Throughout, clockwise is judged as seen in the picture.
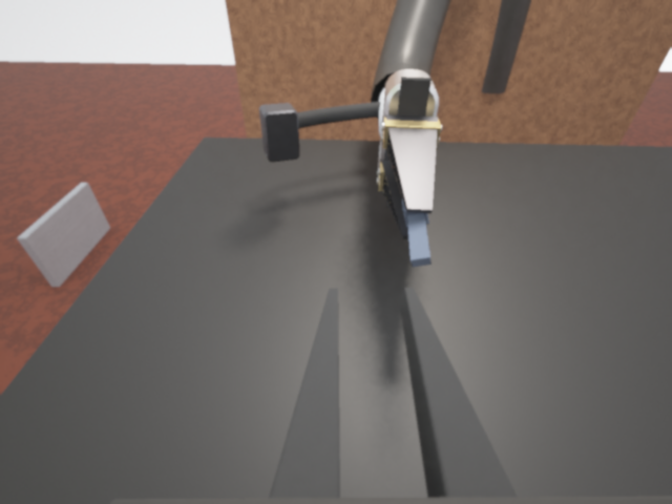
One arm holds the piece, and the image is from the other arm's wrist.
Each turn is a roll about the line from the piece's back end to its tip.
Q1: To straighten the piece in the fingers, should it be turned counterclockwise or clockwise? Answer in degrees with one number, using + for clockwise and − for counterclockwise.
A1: 17

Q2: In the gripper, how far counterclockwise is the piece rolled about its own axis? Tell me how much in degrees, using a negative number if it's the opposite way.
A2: 17
